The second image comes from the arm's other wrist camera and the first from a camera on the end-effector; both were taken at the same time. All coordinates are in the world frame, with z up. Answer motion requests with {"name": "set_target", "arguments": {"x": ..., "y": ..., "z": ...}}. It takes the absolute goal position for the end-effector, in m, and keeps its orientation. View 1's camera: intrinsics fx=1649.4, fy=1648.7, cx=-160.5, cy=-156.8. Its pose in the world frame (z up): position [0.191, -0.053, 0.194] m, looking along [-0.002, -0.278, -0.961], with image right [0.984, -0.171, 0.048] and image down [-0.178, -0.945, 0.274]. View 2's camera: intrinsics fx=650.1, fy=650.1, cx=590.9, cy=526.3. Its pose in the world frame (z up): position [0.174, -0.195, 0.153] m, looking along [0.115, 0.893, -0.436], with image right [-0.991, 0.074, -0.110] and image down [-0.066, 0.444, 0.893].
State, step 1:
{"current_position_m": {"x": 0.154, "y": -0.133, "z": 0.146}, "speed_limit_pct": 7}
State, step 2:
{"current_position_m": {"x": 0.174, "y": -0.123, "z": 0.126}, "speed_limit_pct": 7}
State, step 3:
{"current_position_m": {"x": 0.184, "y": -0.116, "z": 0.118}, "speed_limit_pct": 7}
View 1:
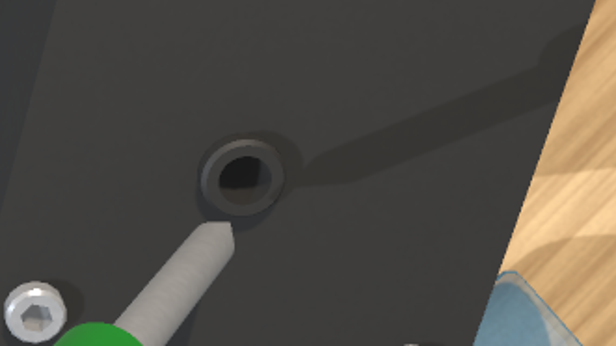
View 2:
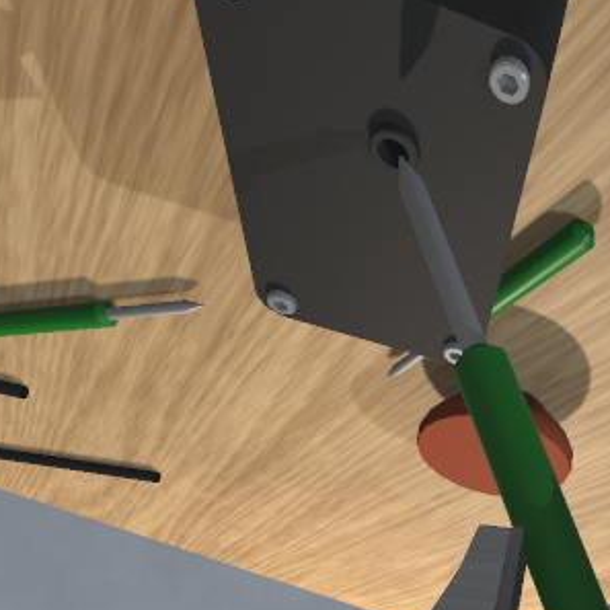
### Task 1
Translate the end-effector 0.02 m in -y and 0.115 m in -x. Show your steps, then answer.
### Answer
Now at {"x": 0.184, "y": -0.116, "z": 0.118}
Move by {"x": -0.115, "y": -0.020, "z": 0.000}
x: 0.184 - 0.115 = 0.069
y: -0.116 - 0.020 = -0.136
z: 0.118 + 0.000 = 0.118
=> {"name": "set_target", "arguments": {"x": 0.069, "y": -0.136, "z": 0.118}}
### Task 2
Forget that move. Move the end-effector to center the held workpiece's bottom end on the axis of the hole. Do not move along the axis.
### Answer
{"name": "set_target", "arguments": {"x": 0.187, "y": -0.114, "z": 0.118}}
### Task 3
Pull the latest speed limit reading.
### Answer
7%
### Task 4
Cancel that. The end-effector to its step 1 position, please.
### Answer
{"name": "set_target", "arguments": {"x": 0.154, "y": -0.133, "z": 0.146}}
